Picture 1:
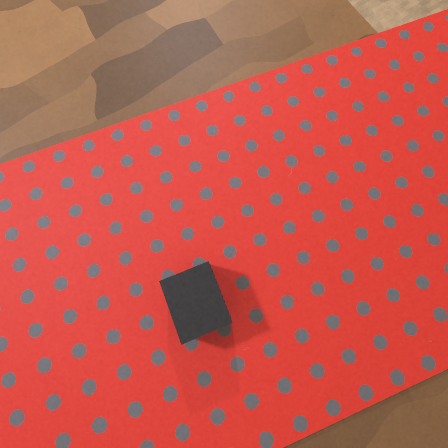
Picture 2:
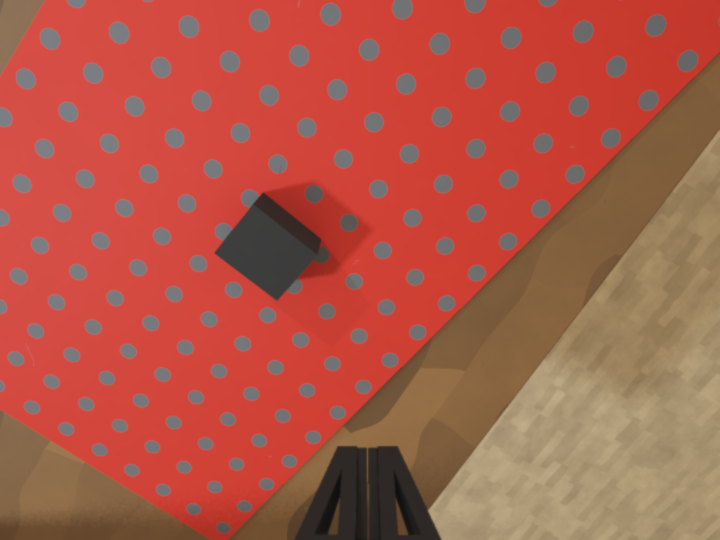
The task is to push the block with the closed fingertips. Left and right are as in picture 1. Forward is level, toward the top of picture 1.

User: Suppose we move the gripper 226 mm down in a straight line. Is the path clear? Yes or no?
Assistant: No
